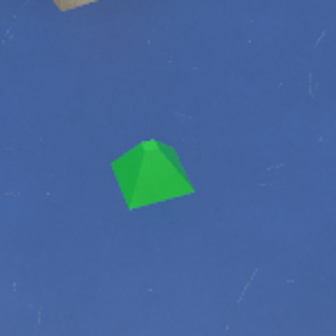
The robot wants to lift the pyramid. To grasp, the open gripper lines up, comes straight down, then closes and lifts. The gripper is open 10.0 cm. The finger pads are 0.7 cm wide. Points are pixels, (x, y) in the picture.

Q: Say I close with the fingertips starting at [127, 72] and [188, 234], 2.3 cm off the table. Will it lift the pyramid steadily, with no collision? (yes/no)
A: no
